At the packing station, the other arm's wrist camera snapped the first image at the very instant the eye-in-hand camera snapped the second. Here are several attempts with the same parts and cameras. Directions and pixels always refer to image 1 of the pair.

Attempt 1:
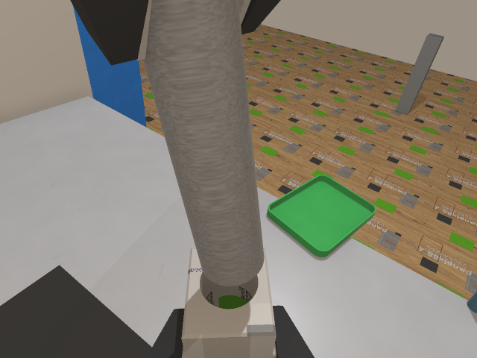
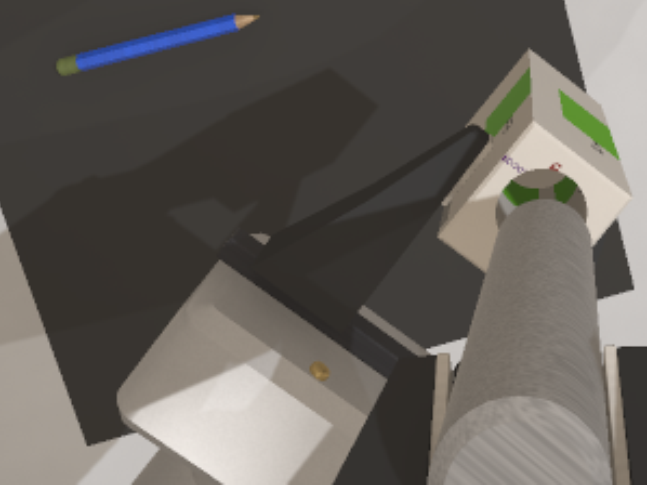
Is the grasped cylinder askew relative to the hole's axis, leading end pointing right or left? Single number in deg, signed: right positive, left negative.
7
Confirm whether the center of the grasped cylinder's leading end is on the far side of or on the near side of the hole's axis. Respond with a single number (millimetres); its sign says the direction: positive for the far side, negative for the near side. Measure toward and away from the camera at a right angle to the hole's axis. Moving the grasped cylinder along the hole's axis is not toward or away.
-1.5
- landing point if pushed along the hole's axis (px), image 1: (233, 284)
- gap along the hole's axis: 13.0 mm

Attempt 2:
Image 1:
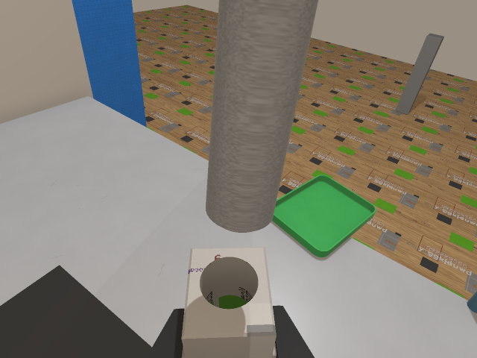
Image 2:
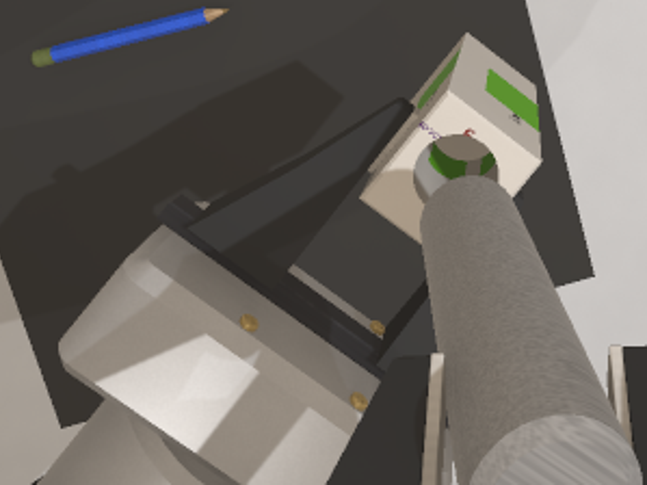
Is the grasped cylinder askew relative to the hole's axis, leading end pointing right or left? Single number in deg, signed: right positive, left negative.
-5
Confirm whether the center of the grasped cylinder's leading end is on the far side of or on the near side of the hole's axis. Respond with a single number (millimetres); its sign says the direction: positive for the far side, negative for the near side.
3.5
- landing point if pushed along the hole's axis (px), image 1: (237, 272)
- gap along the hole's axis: 31.0 mm

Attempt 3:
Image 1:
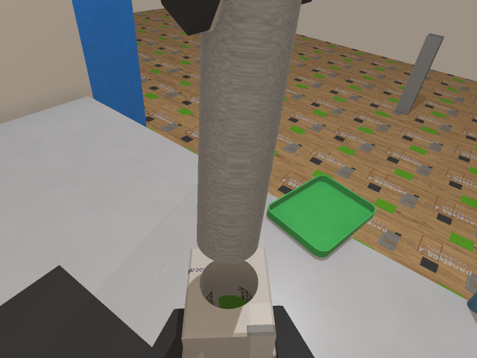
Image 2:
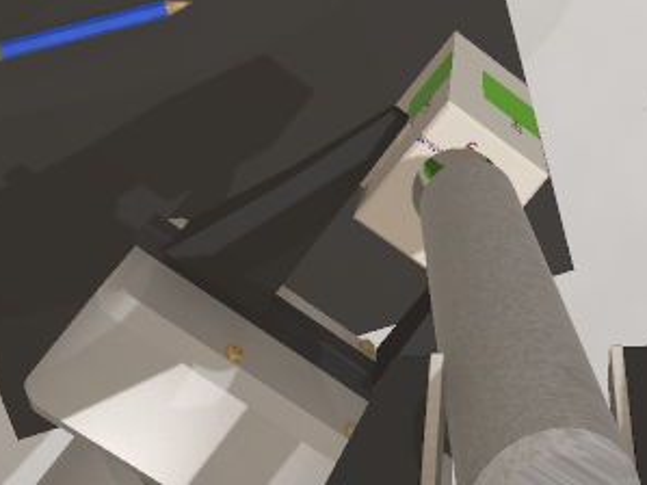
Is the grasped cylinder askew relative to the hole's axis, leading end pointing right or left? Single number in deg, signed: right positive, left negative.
-5
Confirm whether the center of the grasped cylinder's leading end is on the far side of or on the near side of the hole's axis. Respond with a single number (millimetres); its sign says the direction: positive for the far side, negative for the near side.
4.3
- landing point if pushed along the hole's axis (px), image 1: (227, 271)
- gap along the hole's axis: 16.2 mm

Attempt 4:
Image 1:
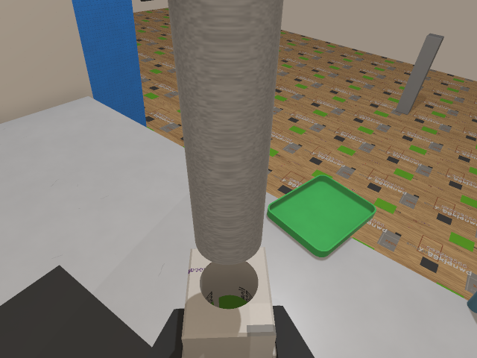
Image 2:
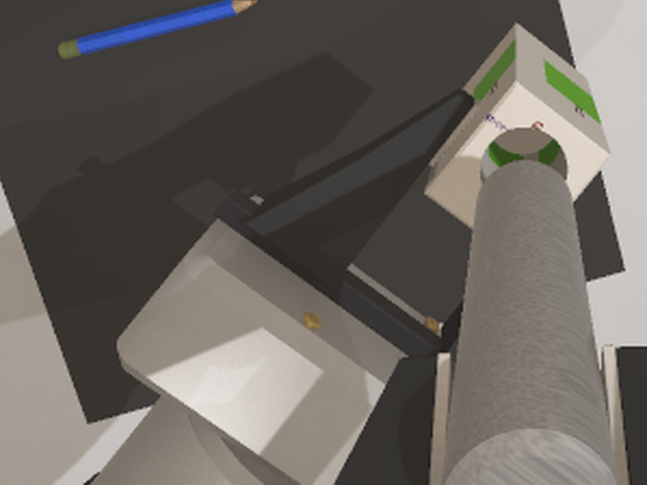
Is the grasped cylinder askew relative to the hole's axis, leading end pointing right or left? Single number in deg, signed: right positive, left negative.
0
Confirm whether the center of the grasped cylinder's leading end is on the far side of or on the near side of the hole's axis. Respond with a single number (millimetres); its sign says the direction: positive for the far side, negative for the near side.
0.0
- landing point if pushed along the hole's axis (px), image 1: (229, 281)
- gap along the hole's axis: 22.4 mm
